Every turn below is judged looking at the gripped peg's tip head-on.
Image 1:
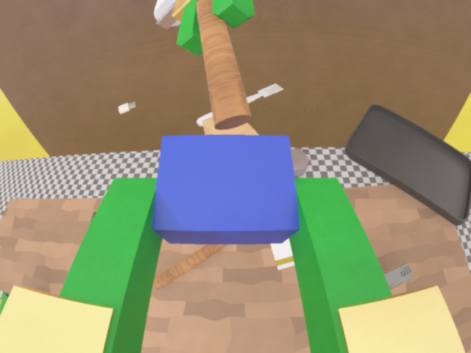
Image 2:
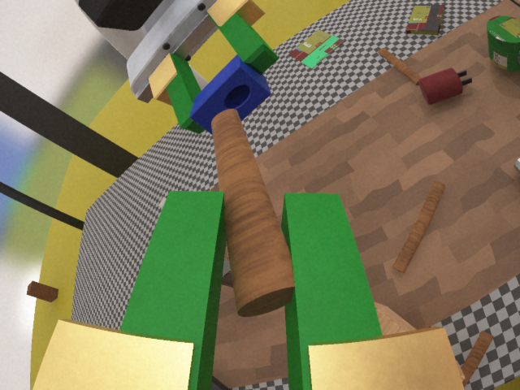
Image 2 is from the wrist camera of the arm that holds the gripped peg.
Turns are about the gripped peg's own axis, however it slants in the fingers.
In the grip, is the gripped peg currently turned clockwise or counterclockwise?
Clockwise
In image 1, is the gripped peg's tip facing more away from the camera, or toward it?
Toward
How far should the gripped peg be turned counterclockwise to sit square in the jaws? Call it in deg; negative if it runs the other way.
+28
